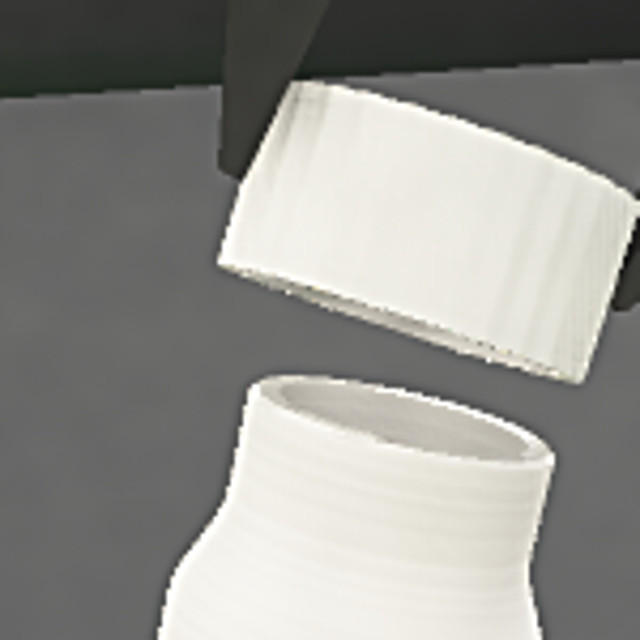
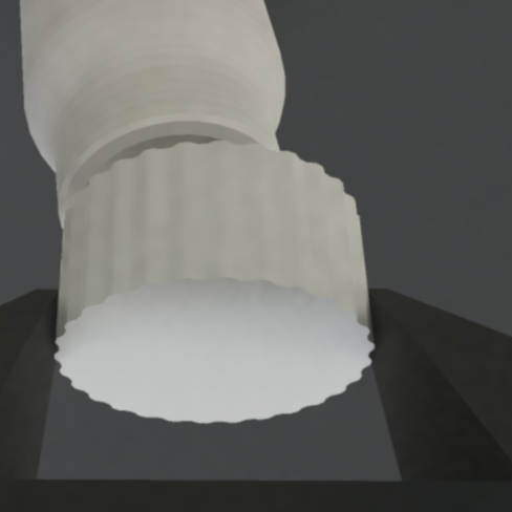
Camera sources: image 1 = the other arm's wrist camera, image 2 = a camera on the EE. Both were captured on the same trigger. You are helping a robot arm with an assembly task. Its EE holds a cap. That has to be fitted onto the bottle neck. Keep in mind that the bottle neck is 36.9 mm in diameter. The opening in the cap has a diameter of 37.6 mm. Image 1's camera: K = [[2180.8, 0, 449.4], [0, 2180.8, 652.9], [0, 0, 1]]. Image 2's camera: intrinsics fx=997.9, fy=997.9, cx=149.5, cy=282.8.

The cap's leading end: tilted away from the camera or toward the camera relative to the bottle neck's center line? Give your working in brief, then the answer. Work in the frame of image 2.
If it were straight, the cap would be seen about 47° from end-on
It's seen about 56° from end-on
Its rear end leans 56 - 47 = 9° away from the camera, so its leading end points toward the camera
Answer: toward
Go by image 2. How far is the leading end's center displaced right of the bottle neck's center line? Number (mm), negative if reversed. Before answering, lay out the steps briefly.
Leading end at [210, 234], bottle neck at [174, 207]
Gap along the axis ≈ 11.4 mm
Pushed straight on, it lands at [199, 181]
Its miss has a component of 29.4 px right
Scale that way ≈ 6.34 px/mm
Offset = 29.4 / 6.34 = 4.6 mm
Answer: 4.6
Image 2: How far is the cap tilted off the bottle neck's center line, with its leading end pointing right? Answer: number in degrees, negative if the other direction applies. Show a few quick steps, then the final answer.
Leading end at [210, 234]
20 mm back along its center line: [212, 354]
If it were straight, that would be at [231, 341]
The difference has a component of 21.2 px left
At about 7.32 px/mm, that's 21.2 / 7.32 = 2.9 mm
Its rear end leans asin(2.9 / 20) = 8° that way, so its leading end points right
Answer: 8
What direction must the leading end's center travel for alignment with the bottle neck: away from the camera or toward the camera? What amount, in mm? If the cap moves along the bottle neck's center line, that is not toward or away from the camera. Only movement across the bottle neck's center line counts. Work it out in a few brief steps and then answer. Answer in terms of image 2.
Image 2: leading end at [210, 234], bottle neck at [174, 207]
Image 1: leading end at [400, 324], bottle neck at [404, 417]
Let g be the gap along the axis, d the offset away from image 2's camera, and s the offset to the right in image 2
s ≈ 4.6 mm
In image 2 it looks 4.9 mm out along the axis: 0.71 g + 0.7 d - 0.01 s = 4.9
In image 1 it looks 10.2 mm out along the axis: 0.98 g + 0.17 d - 0.06 s = 10.2
Solving: g = 11.5 mm, d = -4.6 mm
Answer: 4.6 mm away
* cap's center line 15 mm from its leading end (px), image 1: [441, 197]
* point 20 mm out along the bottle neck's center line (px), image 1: [442, 250]
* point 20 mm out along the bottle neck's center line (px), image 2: [191, 303]
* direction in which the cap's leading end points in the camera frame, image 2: [0.01, -0.85, 0.52]
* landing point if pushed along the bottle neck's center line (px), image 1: [379, 421]
